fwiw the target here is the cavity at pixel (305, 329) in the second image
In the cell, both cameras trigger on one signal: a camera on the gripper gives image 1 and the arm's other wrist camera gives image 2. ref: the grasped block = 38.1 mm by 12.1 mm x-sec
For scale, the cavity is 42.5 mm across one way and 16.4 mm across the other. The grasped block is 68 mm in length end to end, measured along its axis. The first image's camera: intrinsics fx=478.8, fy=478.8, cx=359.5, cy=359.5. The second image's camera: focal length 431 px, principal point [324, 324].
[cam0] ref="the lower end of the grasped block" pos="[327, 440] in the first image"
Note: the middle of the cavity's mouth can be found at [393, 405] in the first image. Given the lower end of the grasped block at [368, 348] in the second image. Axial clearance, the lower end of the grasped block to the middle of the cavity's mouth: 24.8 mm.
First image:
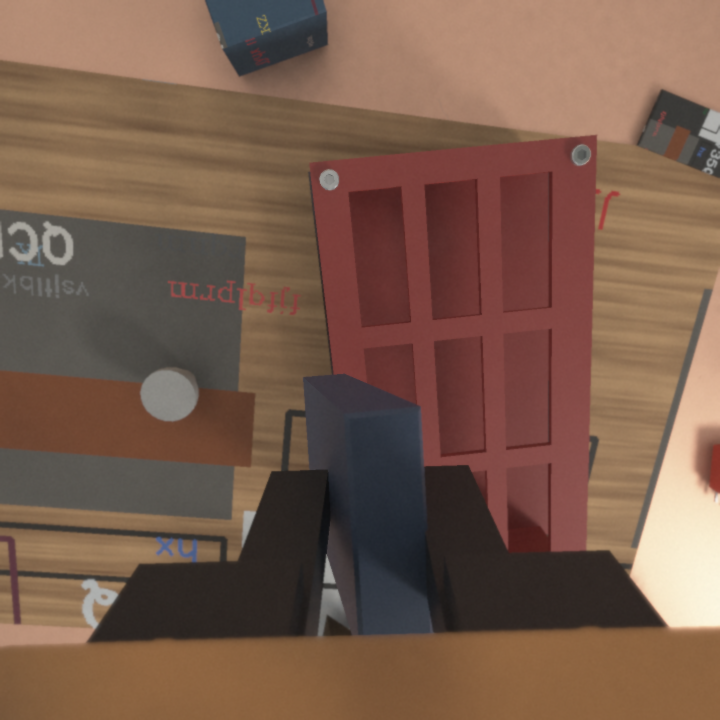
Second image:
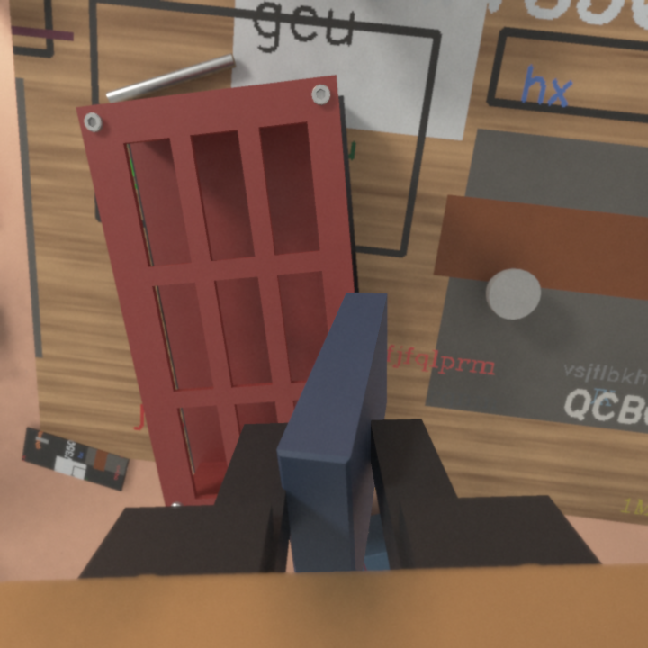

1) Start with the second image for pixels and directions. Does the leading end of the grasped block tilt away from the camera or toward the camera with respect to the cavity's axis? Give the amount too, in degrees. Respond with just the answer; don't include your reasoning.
Toward, 12 degrees
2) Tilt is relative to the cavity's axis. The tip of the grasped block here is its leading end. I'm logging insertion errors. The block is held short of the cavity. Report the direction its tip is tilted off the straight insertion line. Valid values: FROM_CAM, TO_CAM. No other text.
TO_CAM
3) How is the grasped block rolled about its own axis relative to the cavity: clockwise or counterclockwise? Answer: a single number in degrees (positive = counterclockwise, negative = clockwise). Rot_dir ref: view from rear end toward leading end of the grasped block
-3
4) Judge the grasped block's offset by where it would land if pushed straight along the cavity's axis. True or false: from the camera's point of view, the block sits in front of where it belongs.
True
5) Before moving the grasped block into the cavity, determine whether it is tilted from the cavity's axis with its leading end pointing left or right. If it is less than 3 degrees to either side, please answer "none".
Right
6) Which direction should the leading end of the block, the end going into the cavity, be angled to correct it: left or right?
left
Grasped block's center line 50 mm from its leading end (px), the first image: [365, 495]
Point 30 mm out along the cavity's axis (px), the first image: [405, 442]
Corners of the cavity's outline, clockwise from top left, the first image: [363, 348], [412, 343], [421, 459], [375, 464]
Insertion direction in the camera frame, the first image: [-0.05, -0.25, 0.97]
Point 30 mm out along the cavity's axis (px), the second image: [296, 356]
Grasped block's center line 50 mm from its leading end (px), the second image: [338, 463]
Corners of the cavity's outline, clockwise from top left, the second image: [277, 274], [322, 270], [332, 380], [290, 383]
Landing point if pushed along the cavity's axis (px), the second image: [365, 327]
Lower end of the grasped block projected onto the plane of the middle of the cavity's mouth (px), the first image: [329, 410]
